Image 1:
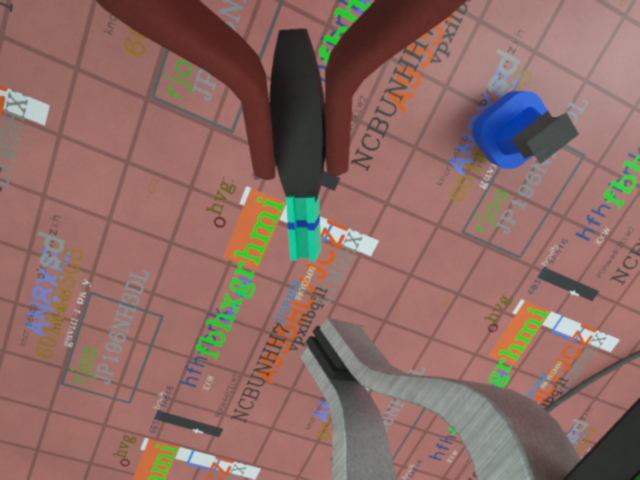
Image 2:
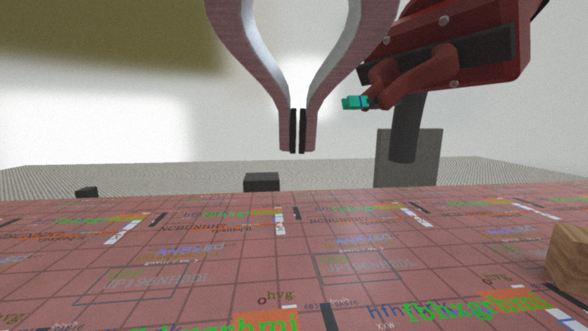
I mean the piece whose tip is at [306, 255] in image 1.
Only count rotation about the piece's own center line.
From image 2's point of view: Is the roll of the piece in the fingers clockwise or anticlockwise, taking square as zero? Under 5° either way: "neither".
anticlockwise

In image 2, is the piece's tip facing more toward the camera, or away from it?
toward
